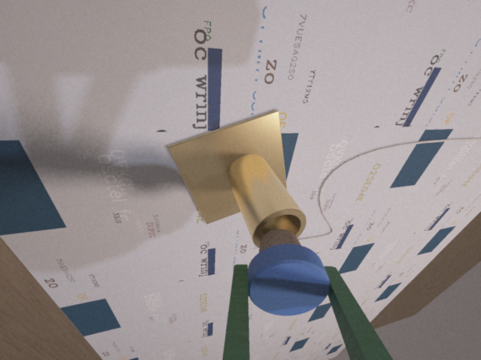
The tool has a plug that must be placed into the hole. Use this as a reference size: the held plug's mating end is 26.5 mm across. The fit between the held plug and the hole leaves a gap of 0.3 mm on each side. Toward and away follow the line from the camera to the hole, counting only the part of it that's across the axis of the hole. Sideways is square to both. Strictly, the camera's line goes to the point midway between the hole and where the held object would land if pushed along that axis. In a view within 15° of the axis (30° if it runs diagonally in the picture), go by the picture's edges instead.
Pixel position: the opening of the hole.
(280, 231)
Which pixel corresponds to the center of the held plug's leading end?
(278, 243)
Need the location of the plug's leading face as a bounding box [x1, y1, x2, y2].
[260, 228, 297, 257]
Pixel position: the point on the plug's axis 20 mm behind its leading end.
(284, 272)
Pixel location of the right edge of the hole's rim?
(300, 220)
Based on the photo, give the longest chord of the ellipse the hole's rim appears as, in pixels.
45 px
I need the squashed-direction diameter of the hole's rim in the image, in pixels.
27 px
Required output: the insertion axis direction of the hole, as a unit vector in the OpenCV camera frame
[-0.27, -0.57, 0.78]
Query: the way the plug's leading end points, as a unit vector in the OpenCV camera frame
[0.02, -0.43, 0.90]
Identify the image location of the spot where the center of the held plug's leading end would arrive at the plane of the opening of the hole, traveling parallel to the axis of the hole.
(274, 236)
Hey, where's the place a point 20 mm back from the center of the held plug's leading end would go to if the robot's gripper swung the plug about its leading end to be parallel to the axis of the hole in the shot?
(294, 275)
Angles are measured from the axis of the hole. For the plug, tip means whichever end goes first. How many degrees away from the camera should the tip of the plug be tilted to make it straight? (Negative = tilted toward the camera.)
-16°
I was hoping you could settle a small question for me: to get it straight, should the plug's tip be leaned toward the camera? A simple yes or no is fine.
Yes
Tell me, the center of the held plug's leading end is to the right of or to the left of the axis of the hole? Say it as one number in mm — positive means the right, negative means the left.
-4.2
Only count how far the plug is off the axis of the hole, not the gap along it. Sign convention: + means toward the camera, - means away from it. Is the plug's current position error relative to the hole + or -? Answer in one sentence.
The error is -.
